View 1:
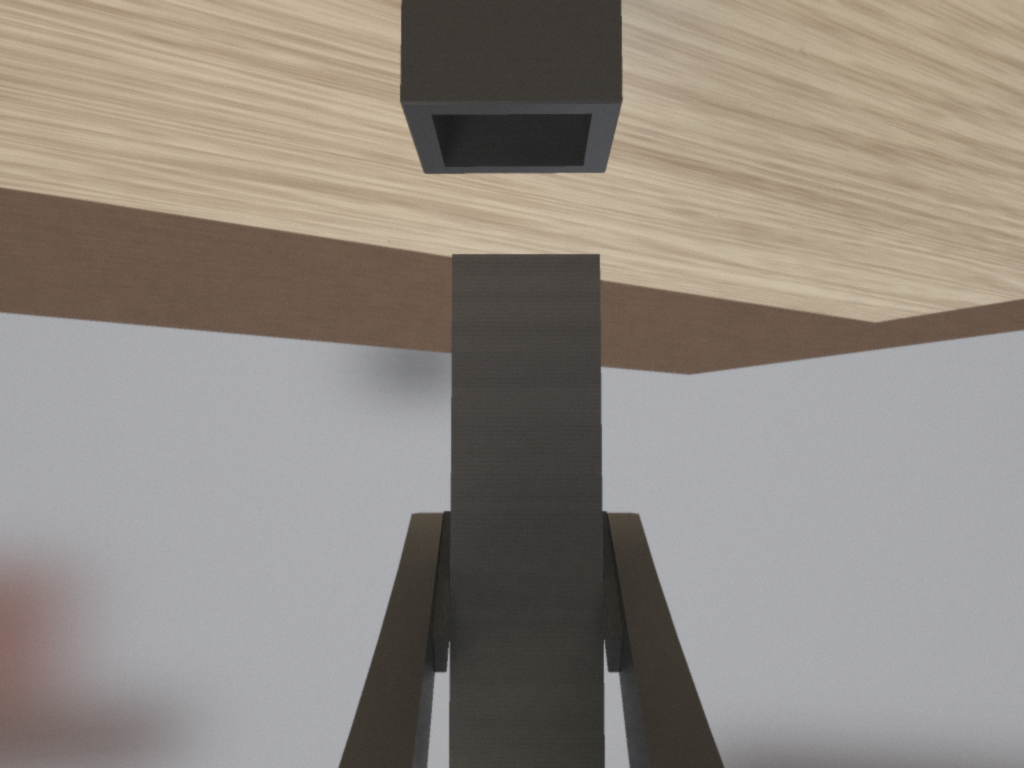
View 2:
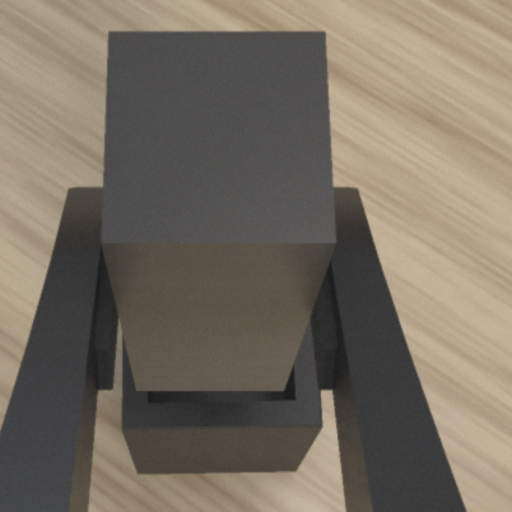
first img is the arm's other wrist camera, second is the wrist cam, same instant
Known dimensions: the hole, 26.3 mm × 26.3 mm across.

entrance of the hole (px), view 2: (219, 327)
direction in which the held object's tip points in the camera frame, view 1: [0.00, -0.99, 0.11]
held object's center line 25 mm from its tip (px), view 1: (525, 417)
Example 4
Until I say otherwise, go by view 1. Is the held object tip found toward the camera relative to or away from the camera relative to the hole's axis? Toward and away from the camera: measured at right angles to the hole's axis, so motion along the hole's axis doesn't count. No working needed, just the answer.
toward
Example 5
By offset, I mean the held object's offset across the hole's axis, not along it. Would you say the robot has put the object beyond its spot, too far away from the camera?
No
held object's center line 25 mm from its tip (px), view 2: (211, 277)
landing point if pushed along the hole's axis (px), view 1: (524, 134)
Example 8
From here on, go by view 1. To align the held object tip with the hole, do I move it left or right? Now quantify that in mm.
2.1 mm left
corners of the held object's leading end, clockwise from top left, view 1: (452, 254), (600, 254), (588, 284), (459, 284)
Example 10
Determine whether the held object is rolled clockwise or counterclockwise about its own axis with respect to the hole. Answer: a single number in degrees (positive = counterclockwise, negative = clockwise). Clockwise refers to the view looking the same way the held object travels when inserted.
-1.0
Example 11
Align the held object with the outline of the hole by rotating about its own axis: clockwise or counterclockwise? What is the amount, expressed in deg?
1.0° counterclockwise
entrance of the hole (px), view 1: (512, 142)
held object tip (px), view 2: (209, 317)
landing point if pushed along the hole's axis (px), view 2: (208, 347)
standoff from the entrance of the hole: 23.8 mm
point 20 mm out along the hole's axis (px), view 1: (513, 253)
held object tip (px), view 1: (525, 270)
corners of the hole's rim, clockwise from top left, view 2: (147, 257), (288, 255), (295, 400), (147, 403)
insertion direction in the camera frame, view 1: [0.00, -0.99, 0.11]
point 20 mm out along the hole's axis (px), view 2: (221, 300)
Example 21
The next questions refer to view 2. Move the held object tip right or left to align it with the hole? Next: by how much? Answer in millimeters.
2.1 mm right
